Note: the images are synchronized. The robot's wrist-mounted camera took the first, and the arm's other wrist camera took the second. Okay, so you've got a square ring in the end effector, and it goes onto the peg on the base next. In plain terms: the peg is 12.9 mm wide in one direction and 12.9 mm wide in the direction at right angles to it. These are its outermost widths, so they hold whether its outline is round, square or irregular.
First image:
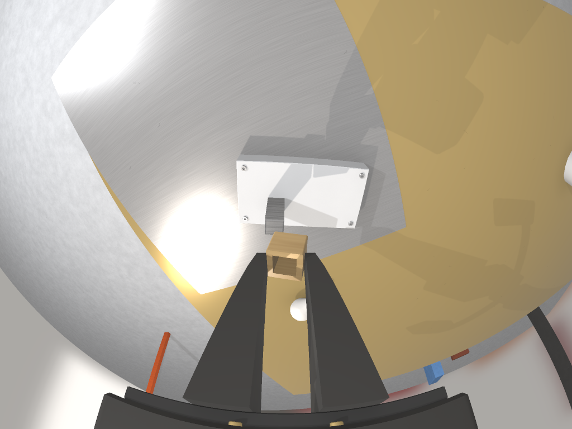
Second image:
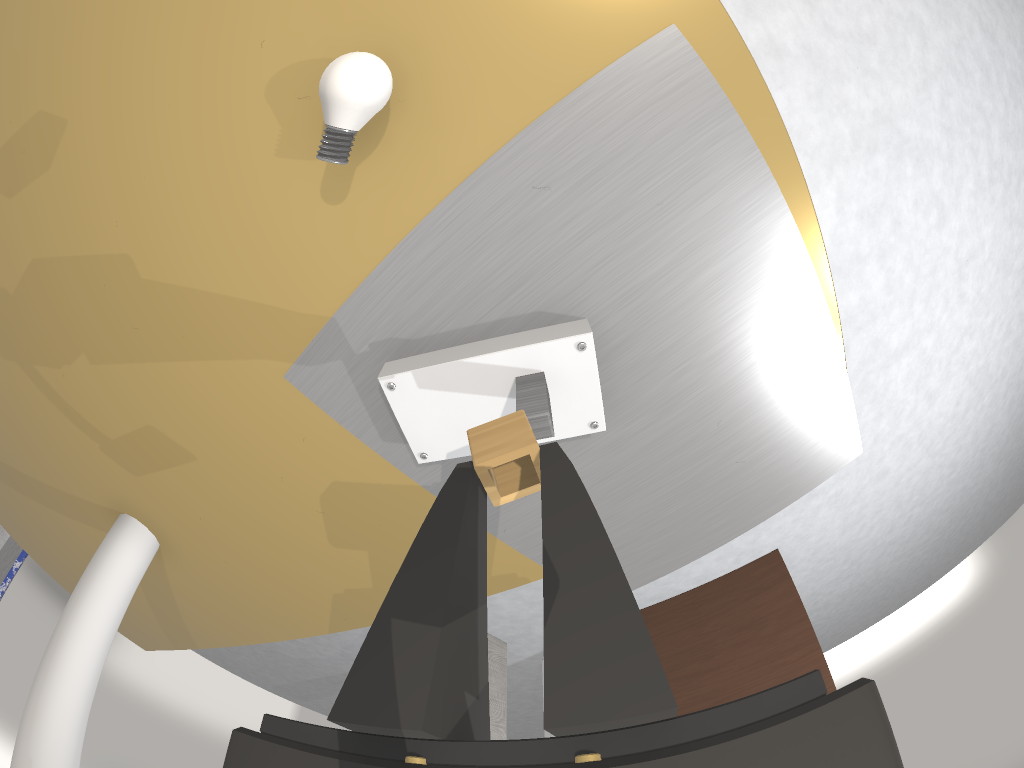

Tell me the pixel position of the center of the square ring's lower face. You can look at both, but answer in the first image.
(290, 246)

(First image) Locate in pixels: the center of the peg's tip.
(274, 227)

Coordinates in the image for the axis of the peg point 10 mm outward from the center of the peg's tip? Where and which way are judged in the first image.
(273, 236)

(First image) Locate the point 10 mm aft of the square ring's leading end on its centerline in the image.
(287, 256)

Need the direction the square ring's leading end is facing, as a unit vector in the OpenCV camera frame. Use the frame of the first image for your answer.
[0.21, -0.50, 0.84]

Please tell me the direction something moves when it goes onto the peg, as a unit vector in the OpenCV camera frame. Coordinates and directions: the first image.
[0.00, -0.54, 0.84]

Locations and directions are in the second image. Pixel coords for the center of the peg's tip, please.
(535, 428)

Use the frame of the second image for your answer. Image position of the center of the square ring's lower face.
(503, 441)

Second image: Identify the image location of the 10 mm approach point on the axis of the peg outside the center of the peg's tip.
(537, 445)

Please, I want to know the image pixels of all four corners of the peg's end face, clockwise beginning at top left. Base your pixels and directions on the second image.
(518, 420), (547, 415), (552, 436), (525, 441)

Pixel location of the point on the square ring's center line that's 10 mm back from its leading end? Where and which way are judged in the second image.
(509, 458)

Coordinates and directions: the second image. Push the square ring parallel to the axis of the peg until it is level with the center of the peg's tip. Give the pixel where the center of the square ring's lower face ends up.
(504, 422)

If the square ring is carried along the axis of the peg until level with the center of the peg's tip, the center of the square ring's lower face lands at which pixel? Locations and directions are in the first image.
(290, 235)

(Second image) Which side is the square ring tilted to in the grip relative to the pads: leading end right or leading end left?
Left

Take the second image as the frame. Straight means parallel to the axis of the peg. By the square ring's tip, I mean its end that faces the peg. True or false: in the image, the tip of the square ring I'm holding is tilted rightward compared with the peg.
False

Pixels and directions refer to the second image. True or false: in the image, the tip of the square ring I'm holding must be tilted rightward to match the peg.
True

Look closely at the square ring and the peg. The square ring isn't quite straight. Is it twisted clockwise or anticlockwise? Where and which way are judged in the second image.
anticlockwise

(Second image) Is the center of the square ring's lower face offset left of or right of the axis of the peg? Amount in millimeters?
12 mm left

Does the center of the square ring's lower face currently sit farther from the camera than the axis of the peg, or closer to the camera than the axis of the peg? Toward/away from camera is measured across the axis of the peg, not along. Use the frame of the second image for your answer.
Closer

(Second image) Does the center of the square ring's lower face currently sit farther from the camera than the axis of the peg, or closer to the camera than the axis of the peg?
Closer

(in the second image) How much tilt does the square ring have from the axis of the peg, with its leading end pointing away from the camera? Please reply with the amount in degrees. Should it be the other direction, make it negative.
2

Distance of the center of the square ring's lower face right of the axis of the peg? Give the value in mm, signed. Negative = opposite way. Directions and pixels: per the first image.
11

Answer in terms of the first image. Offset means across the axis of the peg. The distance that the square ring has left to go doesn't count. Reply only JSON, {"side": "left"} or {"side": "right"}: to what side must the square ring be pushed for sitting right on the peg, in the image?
{"side": "left"}
